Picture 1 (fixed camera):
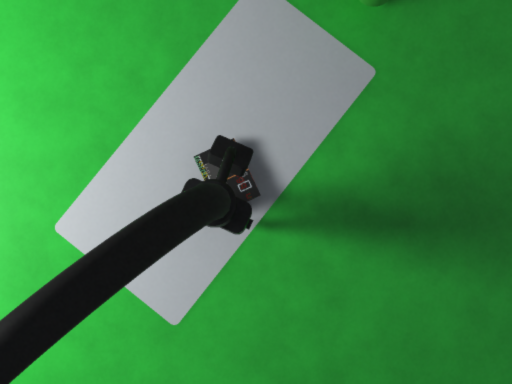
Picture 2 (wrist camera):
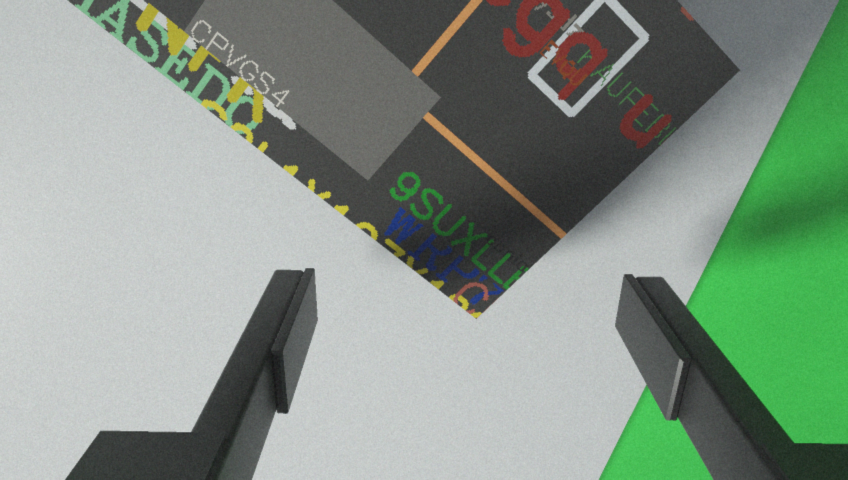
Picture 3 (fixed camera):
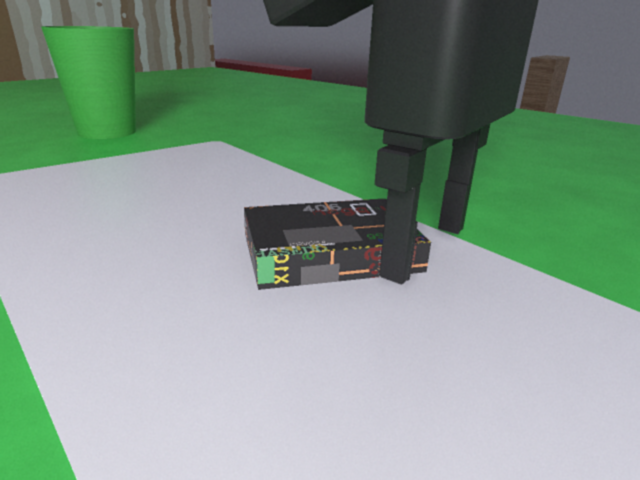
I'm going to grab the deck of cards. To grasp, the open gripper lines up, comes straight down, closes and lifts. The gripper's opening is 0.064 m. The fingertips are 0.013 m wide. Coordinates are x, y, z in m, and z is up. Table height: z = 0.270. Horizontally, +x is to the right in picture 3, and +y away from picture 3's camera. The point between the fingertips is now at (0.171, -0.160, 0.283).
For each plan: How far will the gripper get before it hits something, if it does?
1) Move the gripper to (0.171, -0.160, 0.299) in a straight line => All the way
